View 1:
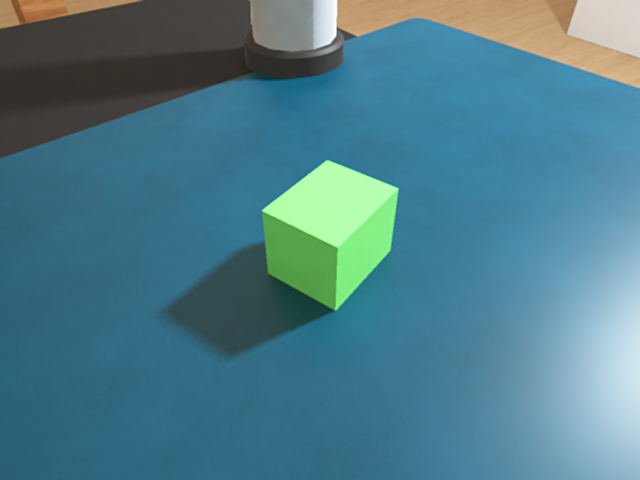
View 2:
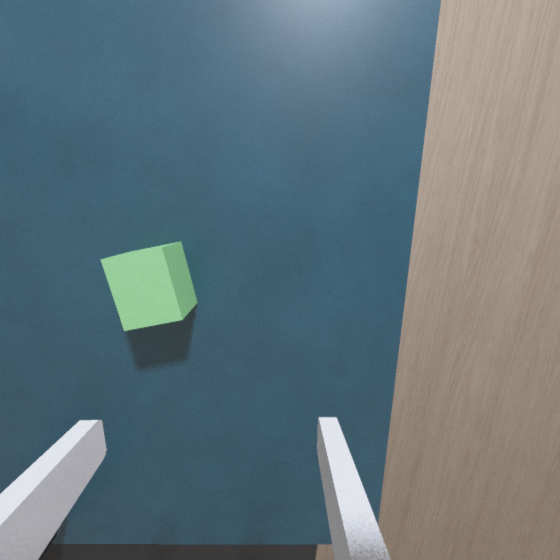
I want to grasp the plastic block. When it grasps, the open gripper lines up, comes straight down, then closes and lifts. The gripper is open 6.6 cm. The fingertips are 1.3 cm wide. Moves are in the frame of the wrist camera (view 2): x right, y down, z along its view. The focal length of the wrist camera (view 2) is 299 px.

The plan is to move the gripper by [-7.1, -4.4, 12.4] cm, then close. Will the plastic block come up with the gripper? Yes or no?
Yes

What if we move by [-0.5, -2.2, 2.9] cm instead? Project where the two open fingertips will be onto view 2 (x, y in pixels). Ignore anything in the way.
[132, 343] and [295, 341]

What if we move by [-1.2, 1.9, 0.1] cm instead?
[67, 494] and [278, 491]

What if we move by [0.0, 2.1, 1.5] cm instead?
[128, 473] and [312, 470]
